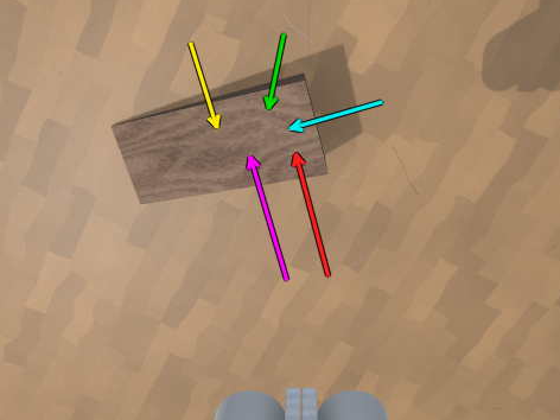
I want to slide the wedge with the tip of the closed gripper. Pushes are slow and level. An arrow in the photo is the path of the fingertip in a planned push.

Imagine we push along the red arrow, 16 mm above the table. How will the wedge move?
It slides, and turns counterclockwise by about 20° (seen from above).
